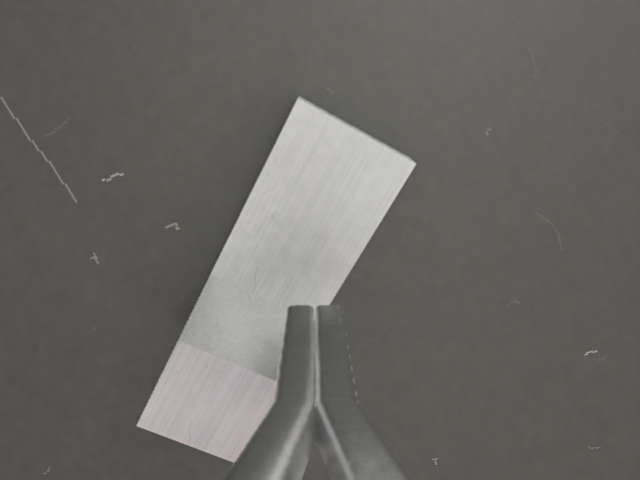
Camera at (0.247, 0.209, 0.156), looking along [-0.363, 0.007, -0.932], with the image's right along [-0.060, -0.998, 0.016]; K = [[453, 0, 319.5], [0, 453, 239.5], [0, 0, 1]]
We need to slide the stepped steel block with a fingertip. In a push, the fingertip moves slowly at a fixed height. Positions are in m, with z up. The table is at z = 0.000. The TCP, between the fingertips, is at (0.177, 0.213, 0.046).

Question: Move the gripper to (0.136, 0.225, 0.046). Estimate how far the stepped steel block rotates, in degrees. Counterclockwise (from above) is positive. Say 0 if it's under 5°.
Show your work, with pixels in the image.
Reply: The push goes from (314, 328) to (284, 443).
In the image, it goes mostly down.
The center of mass is at (259, 319). Projected to the push's height, it's at (249, 367).
The push's line passes right of the center of mass.
Pushing down, right of the center of mass, turns it clockwise.
Answer: -41

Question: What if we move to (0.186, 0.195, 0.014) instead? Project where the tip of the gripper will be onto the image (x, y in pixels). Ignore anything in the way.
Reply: (364, 251)

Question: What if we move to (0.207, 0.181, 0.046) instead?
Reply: (432, 223)

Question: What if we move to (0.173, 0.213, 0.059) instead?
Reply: (316, 370)
